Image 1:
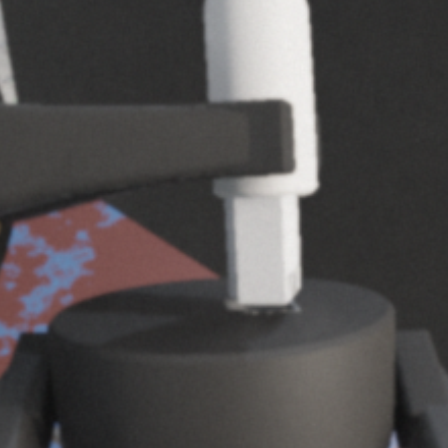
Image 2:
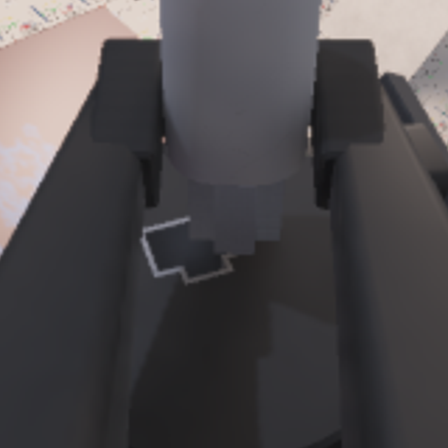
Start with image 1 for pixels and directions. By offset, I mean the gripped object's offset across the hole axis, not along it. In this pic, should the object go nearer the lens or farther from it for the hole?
Farther

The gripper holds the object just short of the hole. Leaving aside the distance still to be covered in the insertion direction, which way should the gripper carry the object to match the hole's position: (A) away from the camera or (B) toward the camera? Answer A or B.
A

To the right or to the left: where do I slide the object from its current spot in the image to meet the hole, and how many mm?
To the left, 1 mm

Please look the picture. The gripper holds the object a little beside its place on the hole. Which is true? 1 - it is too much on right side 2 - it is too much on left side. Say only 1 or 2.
1

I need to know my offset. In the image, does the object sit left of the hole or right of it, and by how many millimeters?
Right of it, 1 mm
